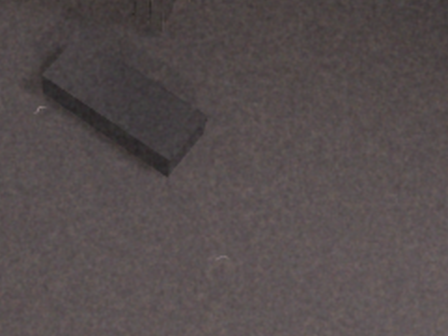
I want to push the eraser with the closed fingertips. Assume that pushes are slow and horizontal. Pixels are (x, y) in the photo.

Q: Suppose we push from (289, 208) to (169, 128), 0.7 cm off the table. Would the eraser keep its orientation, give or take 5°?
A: Yes
